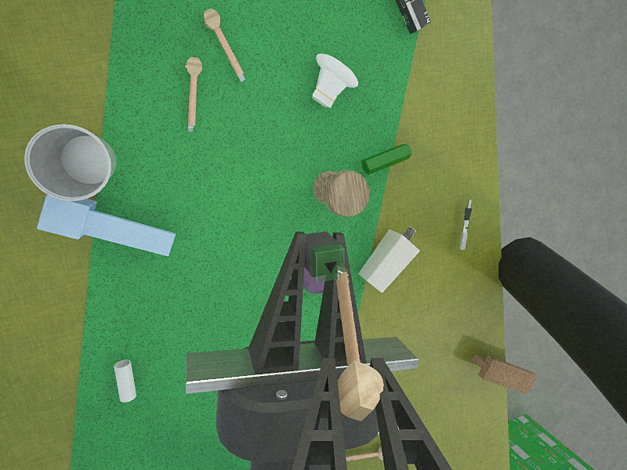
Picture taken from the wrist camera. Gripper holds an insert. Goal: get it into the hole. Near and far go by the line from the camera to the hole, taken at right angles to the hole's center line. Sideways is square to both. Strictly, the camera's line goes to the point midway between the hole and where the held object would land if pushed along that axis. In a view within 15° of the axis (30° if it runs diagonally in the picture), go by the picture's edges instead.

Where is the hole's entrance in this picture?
(330,266)
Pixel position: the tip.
(340,269)
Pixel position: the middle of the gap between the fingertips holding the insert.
(352,362)
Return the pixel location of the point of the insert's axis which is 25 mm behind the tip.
(346,312)
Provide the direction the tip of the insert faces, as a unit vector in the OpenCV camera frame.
[-0.02, -0.53, 0.85]
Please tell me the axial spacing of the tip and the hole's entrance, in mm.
2.5
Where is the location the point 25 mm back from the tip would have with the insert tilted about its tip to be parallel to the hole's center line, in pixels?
(365,297)
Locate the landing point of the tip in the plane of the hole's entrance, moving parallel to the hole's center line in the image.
(338,267)
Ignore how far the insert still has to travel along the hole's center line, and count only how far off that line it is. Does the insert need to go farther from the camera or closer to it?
Closer to the camera, by 2.9 mm.
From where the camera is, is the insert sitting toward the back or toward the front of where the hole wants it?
back
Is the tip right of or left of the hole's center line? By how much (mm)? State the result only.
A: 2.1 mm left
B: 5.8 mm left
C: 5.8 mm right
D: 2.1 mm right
D
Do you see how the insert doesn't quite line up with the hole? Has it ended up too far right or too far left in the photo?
It's ended up too far right.
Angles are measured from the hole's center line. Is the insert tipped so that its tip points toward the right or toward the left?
Its tip points toward the right.
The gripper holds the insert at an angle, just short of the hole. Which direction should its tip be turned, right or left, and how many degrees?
Left, 21.1 degrees
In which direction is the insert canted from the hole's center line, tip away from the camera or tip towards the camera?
towards
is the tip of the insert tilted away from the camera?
no
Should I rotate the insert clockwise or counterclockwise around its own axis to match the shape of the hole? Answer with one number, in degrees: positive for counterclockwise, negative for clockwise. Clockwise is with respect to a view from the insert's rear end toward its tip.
+28.7
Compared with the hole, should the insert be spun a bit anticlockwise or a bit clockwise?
anticlockwise
